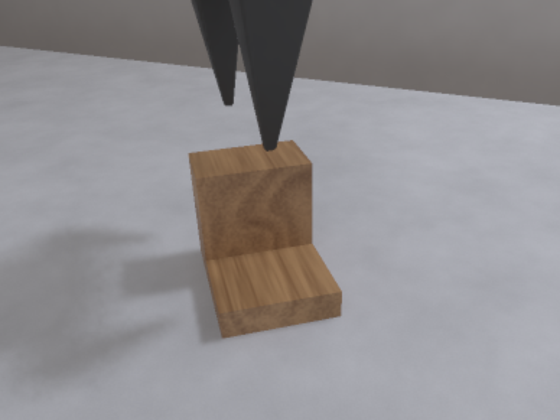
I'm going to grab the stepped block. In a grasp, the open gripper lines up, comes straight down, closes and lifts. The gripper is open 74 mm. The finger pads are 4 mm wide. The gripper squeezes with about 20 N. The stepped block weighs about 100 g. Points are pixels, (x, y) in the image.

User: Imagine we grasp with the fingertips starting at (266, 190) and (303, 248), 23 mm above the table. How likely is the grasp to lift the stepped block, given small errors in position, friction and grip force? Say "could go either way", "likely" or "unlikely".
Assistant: likely
